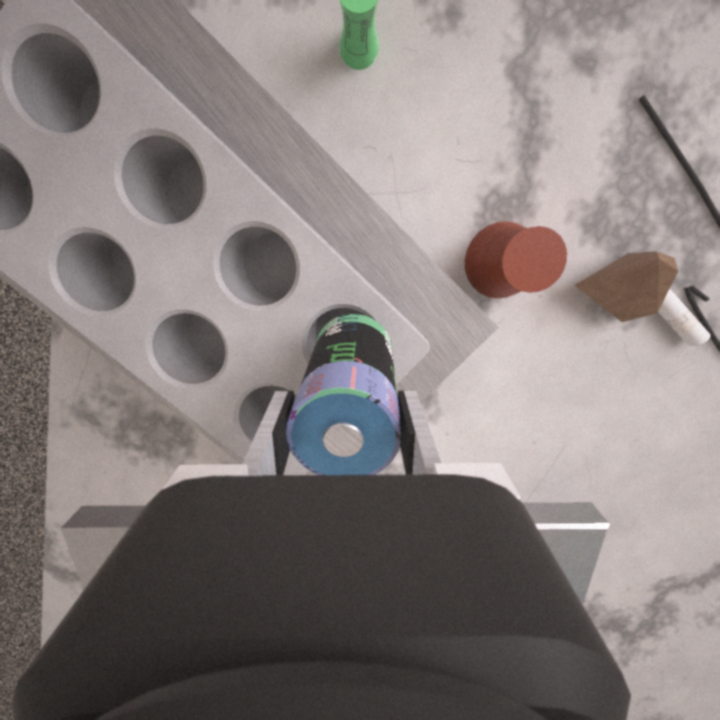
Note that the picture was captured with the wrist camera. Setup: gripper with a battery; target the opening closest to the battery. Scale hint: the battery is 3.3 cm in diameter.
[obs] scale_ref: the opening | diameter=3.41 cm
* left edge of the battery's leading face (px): [316, 349]
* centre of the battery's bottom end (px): [353, 349]

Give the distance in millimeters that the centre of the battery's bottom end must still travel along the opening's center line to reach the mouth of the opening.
Hard to tell from nearly end-on: about 0 to 14 mm. A side view would help.

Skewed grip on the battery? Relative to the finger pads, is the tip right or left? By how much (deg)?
right, 3°
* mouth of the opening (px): [343, 345]

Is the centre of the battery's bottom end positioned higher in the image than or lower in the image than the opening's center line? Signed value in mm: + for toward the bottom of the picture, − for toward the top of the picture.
-0.3

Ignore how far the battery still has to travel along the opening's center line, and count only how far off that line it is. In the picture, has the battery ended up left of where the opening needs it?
No

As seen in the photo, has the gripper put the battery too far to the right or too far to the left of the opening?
It has put it too far to the right.

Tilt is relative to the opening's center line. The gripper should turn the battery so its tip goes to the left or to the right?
So the tip goes to the left.

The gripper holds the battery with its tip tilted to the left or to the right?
The tip is tilted to the right.
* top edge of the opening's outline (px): [342, 308]
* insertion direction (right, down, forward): [0.00, -0.25, 0.97]
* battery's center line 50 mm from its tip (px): [346, 416]
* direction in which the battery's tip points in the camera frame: [0.03, -0.44, 0.90]

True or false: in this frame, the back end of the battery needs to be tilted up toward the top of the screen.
True

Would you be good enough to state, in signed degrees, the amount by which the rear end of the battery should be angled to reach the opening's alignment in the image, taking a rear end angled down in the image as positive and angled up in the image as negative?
-11°
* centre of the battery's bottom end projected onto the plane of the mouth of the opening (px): [354, 344]
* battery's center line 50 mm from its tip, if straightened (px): [351, 387]
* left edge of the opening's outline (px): [306, 345]
